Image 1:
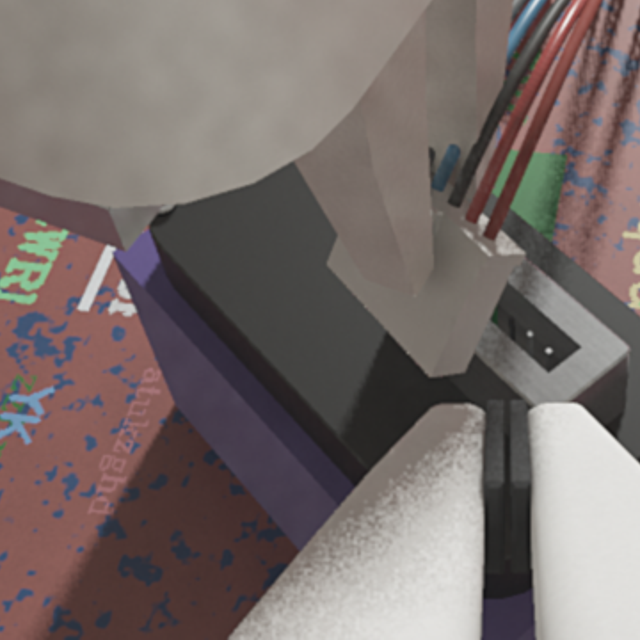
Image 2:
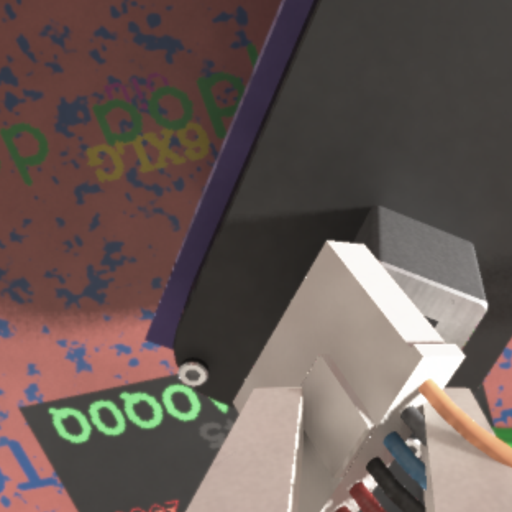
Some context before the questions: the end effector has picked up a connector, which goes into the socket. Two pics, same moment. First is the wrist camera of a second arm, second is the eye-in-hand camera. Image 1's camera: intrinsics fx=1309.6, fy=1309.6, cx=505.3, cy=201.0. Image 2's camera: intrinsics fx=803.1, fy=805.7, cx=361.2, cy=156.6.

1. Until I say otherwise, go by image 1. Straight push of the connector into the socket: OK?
Not yet. Swing the connector's tail end 27 deg left and 22 deg to the near side, pivoting on its leading end. Twist it 5 deg counterclockwise, as seen from its tail end. Shift the connector 16.8 mm right and 2.4 mm to the far side. Then slide it straight in.

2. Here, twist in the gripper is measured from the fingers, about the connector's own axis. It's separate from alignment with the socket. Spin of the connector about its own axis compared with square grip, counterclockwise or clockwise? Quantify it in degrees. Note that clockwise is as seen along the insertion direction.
Clockwise, 34 deg
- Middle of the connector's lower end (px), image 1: (392, 318)
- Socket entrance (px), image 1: (502, 303)
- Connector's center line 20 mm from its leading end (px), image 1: (440, 206)
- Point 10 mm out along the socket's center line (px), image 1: (500, 263)
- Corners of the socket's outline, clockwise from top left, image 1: (426, 262), (459, 239), (582, 347), (548, 373)
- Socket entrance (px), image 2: (373, 386)
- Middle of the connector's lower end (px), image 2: (296, 323)
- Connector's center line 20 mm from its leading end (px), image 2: (373, 438)
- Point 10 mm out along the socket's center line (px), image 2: (374, 436)
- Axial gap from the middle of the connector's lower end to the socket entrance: 2.8 mm
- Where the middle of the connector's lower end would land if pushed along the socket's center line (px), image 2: (297, 311)
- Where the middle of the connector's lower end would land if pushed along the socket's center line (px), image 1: (394, 328)

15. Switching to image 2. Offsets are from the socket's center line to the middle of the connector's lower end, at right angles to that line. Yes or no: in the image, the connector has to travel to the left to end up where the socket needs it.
No
